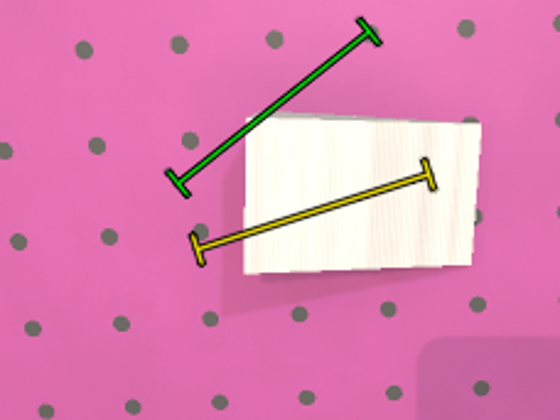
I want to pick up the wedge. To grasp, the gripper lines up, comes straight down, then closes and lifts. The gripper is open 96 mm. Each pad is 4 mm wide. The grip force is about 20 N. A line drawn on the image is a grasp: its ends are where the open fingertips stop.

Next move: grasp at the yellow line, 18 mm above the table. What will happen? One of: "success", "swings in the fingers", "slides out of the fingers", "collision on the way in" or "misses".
slides out of the fingers
